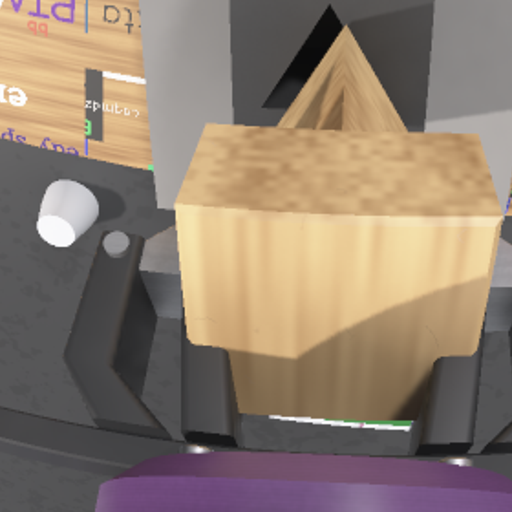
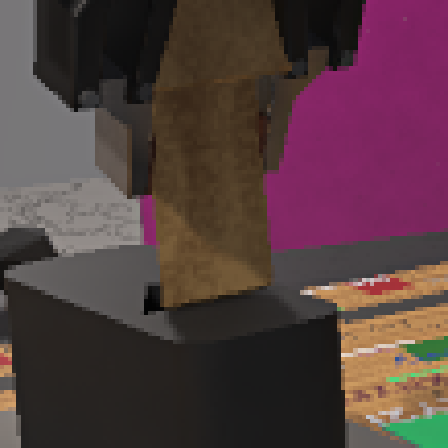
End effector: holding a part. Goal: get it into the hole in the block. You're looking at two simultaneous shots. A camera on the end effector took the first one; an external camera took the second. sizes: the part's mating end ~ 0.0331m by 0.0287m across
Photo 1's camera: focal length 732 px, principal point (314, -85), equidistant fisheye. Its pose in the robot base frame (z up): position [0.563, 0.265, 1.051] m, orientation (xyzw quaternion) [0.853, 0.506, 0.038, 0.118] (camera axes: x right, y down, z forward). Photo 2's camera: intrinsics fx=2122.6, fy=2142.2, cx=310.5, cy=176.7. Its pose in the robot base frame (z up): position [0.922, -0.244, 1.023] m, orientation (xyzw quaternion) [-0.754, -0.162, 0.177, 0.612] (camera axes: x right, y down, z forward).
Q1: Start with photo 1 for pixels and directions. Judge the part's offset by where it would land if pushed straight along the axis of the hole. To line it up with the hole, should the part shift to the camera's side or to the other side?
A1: the camera's side
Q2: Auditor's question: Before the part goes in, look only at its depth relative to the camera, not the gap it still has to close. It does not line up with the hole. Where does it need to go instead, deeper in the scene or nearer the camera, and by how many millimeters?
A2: Nearer the camera, 4 mm
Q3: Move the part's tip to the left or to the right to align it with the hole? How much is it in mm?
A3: 4 mm left
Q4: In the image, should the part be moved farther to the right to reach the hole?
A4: No
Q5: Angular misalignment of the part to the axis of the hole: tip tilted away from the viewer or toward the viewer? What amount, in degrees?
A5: 1.5 deg away
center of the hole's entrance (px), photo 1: (328, 76)
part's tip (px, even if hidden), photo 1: (343, 94)
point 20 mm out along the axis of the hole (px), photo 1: (324, 116)
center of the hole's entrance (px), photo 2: (181, 296)
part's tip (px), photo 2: (201, 294)
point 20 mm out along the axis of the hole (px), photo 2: (174, 222)
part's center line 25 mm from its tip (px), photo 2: (193, 200)
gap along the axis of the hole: 1 mm
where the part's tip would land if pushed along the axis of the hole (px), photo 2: (202, 296)
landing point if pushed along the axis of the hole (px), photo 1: (343, 93)
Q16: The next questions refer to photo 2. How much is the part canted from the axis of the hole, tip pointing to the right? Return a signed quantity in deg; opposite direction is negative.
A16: 0.7
